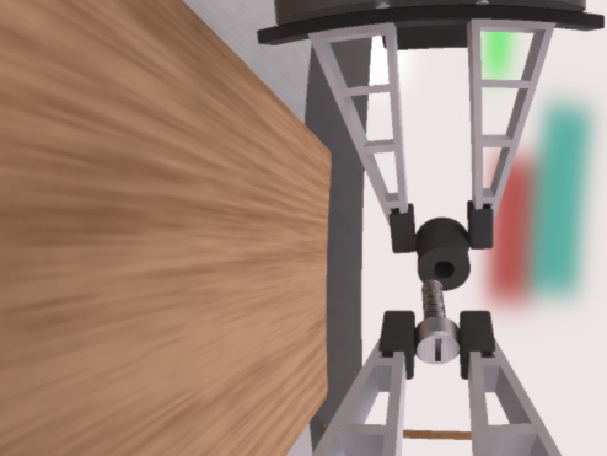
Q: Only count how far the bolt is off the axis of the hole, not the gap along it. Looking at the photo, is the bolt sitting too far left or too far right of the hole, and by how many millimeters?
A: Too far left, 5 mm

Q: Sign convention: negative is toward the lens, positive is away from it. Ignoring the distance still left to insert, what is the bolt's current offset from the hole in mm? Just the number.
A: -5

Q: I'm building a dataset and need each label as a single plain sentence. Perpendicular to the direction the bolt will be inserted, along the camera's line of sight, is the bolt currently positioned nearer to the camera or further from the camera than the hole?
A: It is positioned nearer to the camera.

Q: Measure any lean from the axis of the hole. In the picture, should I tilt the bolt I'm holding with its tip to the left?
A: No

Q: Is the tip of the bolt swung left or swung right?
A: It's swung left.

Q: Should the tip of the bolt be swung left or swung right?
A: It should be swung right.
